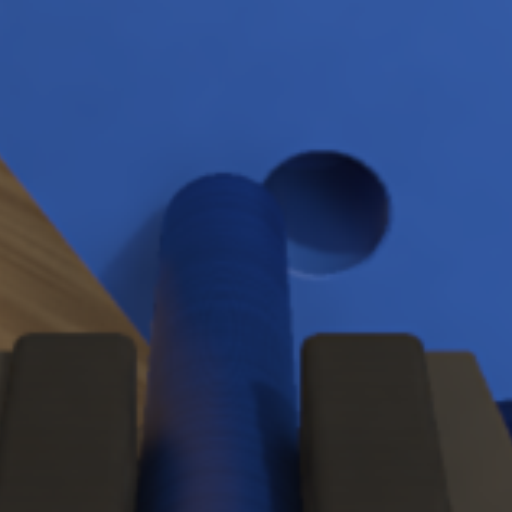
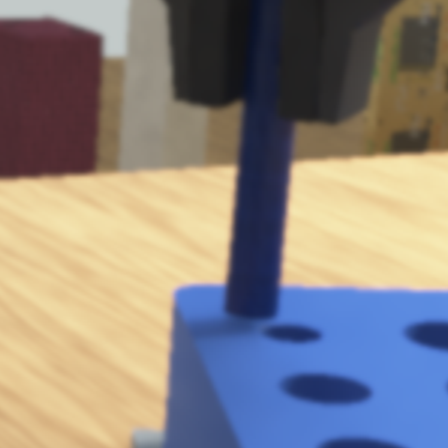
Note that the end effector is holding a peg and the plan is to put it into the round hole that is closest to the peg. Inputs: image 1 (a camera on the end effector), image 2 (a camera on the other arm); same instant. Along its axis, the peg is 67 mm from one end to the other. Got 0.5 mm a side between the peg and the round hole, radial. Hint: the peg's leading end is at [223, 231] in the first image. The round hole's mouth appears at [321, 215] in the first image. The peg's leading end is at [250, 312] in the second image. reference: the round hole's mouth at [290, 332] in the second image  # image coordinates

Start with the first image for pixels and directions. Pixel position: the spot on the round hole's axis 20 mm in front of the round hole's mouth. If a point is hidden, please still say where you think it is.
[334, 337]
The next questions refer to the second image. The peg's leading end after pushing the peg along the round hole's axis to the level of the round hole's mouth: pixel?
[249, 324]
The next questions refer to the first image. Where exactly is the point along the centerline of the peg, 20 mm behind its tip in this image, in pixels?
[221, 340]
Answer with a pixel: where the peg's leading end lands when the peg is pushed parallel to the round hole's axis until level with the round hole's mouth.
[223, 219]
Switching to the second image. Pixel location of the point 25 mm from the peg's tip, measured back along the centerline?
[263, 171]
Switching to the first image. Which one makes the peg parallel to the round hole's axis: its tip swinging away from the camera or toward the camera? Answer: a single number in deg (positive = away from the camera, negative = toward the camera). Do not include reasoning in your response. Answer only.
-4
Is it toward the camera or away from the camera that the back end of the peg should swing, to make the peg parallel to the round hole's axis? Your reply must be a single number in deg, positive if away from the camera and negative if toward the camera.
+4
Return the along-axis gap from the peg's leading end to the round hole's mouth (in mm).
2 mm
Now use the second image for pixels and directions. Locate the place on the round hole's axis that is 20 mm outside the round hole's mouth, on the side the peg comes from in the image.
[299, 220]
